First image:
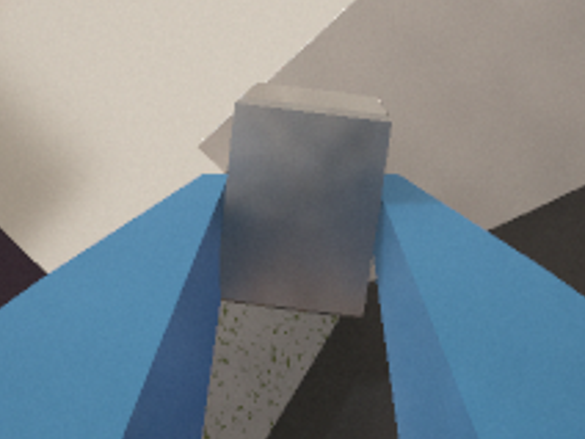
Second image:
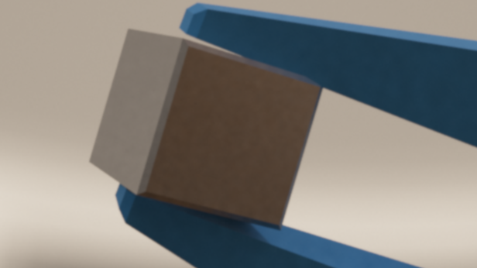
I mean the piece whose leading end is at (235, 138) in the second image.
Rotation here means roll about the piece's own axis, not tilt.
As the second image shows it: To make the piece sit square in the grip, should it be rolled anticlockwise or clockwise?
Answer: clockwise
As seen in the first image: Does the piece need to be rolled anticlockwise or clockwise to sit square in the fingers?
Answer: anticlockwise
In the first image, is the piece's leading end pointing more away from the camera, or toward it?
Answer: away
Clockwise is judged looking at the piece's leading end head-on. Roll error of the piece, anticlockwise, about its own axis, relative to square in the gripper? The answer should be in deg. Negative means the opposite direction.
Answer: +2.7
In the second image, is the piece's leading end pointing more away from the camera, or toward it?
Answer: toward
